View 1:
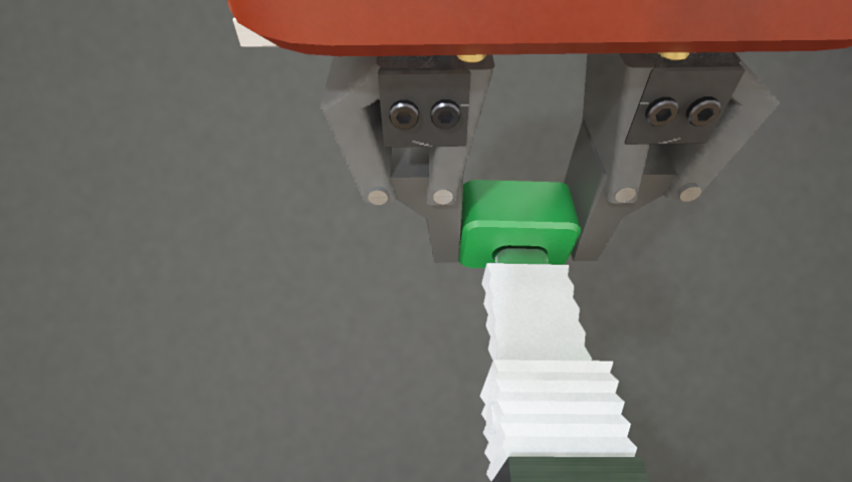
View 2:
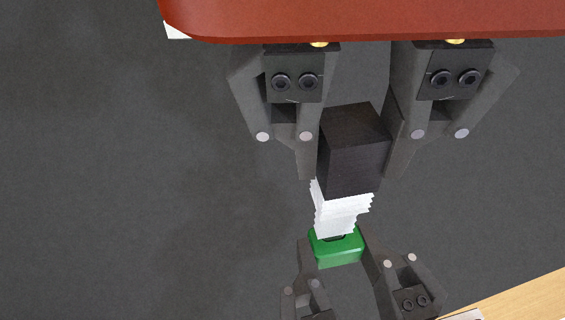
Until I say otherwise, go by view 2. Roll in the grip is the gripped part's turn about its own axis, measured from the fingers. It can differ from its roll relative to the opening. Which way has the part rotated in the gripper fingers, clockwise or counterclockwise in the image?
Counterclockwise
